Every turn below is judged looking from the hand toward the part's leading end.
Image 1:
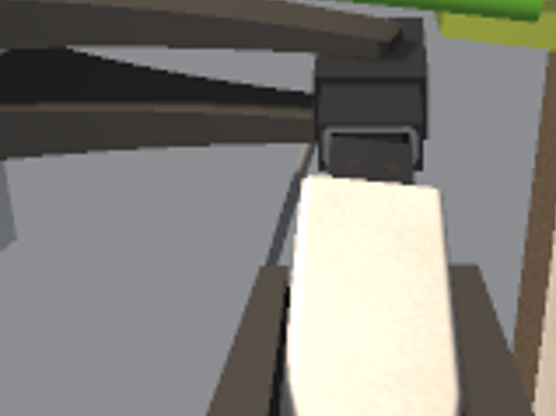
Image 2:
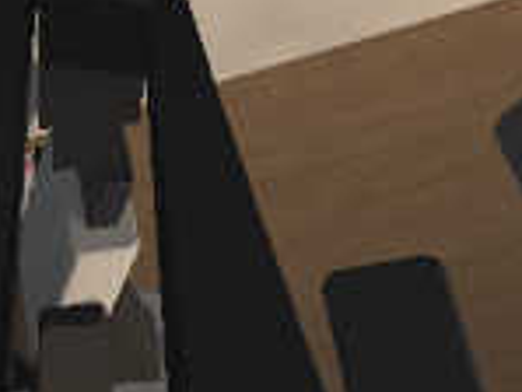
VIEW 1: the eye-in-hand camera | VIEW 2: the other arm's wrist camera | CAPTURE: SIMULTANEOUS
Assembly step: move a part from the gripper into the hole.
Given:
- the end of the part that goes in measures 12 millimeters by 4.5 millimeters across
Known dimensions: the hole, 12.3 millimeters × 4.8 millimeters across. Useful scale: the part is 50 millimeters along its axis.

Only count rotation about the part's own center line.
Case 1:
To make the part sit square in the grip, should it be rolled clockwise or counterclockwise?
Counterclockwise
